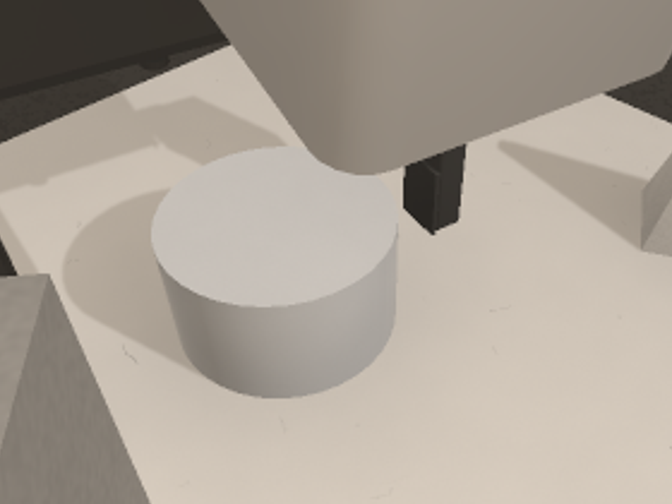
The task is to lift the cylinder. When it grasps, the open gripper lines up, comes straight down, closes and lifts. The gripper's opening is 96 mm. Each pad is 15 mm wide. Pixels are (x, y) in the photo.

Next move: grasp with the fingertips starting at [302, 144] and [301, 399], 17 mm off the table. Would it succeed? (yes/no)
yes
